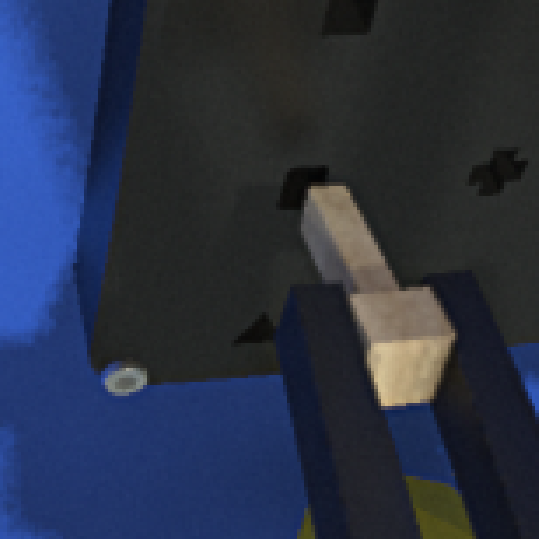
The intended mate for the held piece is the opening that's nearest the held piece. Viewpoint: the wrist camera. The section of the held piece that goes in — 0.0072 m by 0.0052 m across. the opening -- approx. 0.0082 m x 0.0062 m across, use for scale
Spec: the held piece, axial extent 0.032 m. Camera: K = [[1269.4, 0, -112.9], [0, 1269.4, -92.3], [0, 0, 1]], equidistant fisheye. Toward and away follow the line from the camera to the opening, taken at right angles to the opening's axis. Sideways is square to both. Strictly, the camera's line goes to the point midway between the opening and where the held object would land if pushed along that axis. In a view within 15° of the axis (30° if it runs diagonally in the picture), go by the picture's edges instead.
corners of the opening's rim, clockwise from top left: (287, 167), (331, 164), (318, 208), (275, 211)
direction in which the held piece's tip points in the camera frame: [-0.02, -0.40, 0.91]

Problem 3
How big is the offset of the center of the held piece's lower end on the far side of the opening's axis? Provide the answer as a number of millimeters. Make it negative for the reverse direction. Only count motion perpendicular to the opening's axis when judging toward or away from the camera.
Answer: -2.9

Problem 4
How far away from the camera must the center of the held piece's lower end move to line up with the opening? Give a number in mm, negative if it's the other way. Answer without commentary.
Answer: 2.9
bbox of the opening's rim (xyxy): [275, 164, 331, 211]
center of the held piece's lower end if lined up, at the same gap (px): (317, 226)

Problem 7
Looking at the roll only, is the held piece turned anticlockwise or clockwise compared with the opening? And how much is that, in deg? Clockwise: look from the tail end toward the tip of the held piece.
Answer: 0.0°
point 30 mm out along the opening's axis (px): (367, 363)
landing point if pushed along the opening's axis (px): (308, 170)
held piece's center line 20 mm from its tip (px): (373, 311)
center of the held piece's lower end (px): (323, 208)

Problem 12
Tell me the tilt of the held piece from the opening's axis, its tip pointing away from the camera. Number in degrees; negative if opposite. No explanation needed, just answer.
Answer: 7.5

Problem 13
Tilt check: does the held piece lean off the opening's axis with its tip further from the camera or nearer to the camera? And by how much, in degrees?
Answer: 7.5° further
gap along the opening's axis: 7.2 mm
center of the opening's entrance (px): (303, 188)
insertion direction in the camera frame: [-0.02, -0.53, 0.85]

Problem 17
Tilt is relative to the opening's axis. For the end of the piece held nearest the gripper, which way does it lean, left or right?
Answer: right

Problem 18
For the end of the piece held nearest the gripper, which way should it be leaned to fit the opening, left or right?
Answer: left
